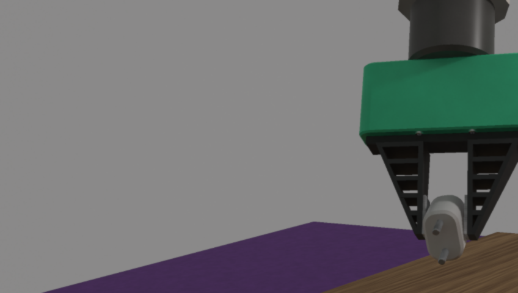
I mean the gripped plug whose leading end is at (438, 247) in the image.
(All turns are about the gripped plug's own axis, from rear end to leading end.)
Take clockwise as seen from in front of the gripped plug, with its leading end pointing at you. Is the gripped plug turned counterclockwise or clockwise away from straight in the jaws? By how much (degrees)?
counterclockwise, 6°
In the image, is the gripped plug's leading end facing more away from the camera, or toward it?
toward
